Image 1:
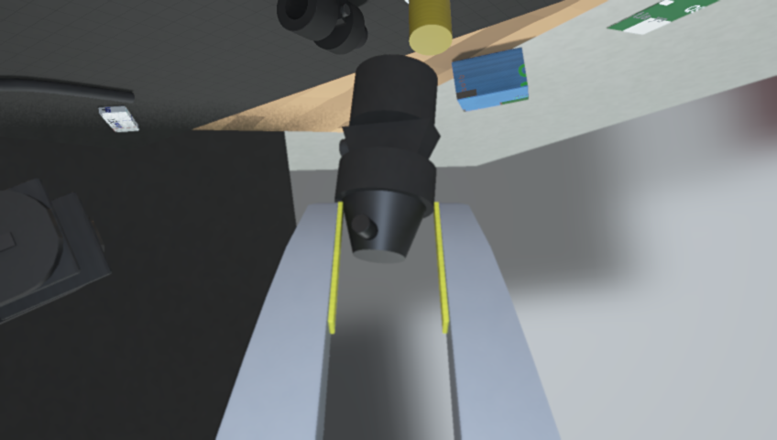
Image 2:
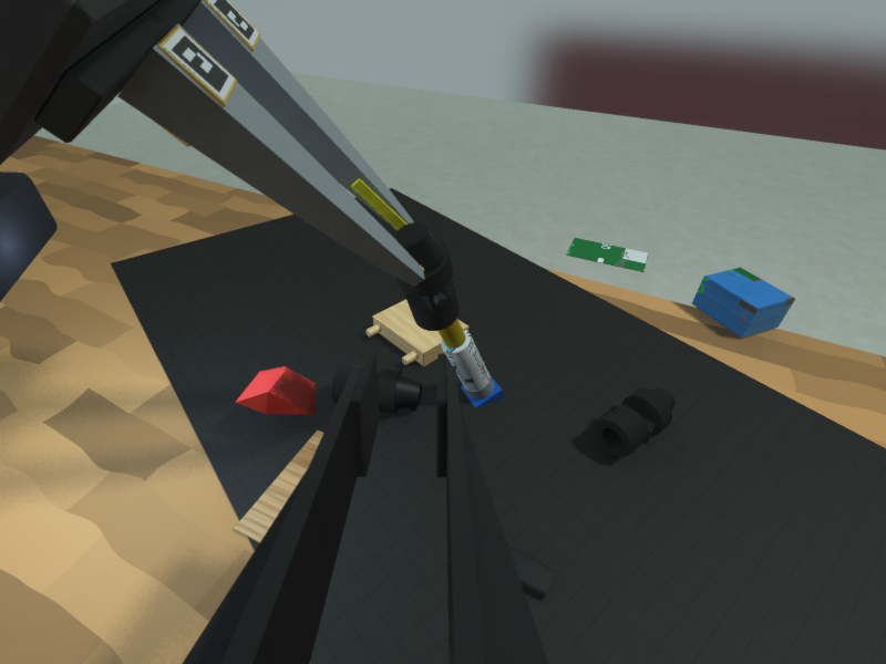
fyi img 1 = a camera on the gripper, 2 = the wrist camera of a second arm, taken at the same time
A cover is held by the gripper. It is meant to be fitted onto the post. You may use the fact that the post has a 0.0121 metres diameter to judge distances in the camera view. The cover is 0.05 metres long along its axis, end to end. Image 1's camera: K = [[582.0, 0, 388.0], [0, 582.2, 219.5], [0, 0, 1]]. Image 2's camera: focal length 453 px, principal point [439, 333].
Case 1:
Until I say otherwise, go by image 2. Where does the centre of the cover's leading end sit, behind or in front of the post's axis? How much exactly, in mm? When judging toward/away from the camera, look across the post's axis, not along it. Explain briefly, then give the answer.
Image 2: leading end at [436, 312], post at [443, 316]
Image 1: leading end at [396, 77], post at [430, 40]
Let g be the gap along the axis, d the offset away from image 2's camera, and s the offset to the right in image 2
s ≈ -2.0 mm
In image 2 it looks 3.0 mm out along the axis: 0.72 g + 0.69 d = 3.0
In image 1 it looks -9.7 mm across the axis (right is positive): 0.99 d + 0.11 s = -9.7
Solving: g = 13.3 mm, d = -9.6 mm
=> 9.6 mm in front

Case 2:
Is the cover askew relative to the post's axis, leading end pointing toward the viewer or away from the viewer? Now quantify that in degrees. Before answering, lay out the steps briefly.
Leading end at [436, 312]
50 mm back along its center line: [411, 233]
If it were straight, that would be at [394, 232]
The difference has a component of 8.0 px toward the viewer
At about 1.38 px/mm, that's 8.0 / 1.38 = 5.8 mm
Its tail end leans asin(5.8 / 50) = 7° that way, so its leading end points away from the viewer
=> 7° away

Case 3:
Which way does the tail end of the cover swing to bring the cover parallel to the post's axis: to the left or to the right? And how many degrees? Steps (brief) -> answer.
Leading end at [436, 312]
50 mm back along its center line: [411, 233]
If it were straight, that would be at [394, 232]
The difference has a component of 14.8 px to the right
At about 2.51 px/mm, that's 14.8 / 2.51 = 5.9 mm
Its tail end leans asin(5.9 / 50) = 7° that way, so its leading end points to the left
=> 7° left
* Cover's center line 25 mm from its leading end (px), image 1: [388, 162]
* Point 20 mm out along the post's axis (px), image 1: [433, 97]
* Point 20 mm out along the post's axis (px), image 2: [429, 289]
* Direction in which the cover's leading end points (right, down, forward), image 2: [0.19, 0.59, 0.79]
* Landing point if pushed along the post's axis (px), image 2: [445, 329]
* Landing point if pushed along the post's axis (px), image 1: [396, 40]
